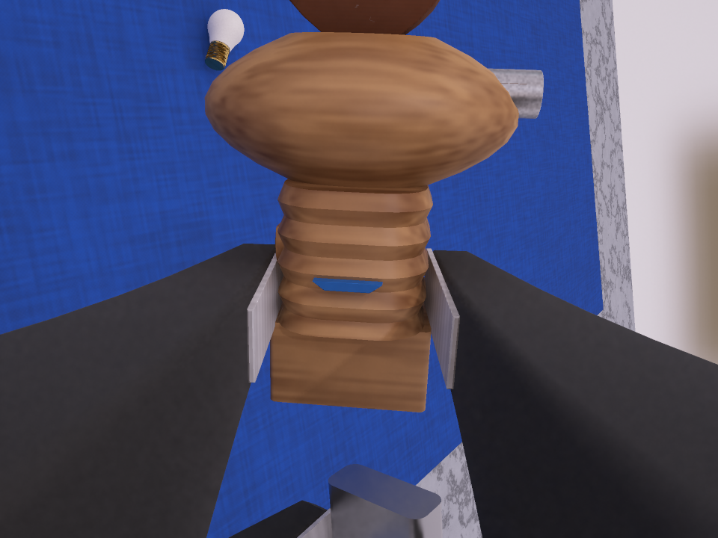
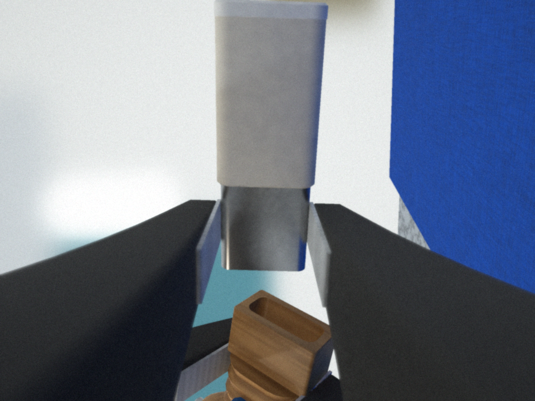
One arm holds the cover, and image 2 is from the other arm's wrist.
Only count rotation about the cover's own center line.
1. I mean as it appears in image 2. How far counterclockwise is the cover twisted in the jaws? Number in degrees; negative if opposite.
5

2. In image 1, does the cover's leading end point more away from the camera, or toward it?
Away

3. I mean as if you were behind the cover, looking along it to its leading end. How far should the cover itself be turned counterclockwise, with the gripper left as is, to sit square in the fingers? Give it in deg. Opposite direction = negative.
5
